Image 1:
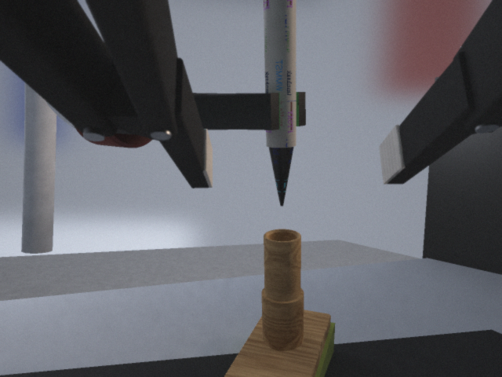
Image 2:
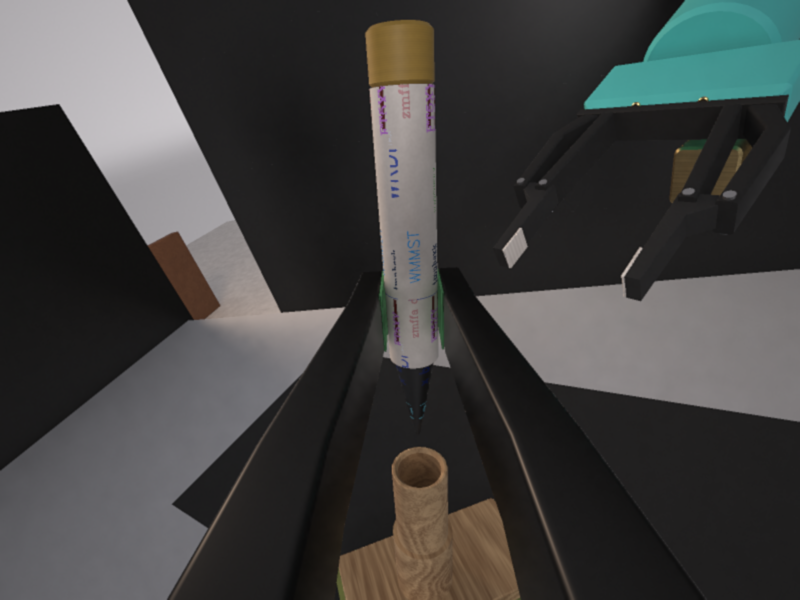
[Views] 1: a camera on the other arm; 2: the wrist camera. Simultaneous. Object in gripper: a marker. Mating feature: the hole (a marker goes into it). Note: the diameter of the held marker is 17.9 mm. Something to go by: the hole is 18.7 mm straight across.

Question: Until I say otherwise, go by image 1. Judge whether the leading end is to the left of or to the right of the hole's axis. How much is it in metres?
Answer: 0.000 m
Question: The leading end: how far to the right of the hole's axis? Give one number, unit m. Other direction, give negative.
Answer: 0.000
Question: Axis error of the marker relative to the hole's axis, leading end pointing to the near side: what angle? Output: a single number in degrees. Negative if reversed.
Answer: 0
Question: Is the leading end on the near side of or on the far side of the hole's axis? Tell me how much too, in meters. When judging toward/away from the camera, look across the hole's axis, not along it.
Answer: 0.000 m
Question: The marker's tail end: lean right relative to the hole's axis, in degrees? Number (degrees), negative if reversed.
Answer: 0
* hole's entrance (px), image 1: [282, 235]
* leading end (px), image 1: [281, 205]
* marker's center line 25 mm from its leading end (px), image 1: [281, 166]
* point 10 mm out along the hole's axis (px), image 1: [282, 220]
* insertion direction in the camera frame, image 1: [0.03, 0.97, 0.25]
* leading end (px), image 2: [417, 433]
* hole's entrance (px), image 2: [419, 467]
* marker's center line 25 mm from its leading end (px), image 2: [415, 382]
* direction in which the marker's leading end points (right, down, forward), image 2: [0.05, 0.91, 0.42]
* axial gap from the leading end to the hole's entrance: 0.019 m
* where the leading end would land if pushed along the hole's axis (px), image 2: [419, 467]
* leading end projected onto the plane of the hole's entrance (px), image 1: [282, 235]
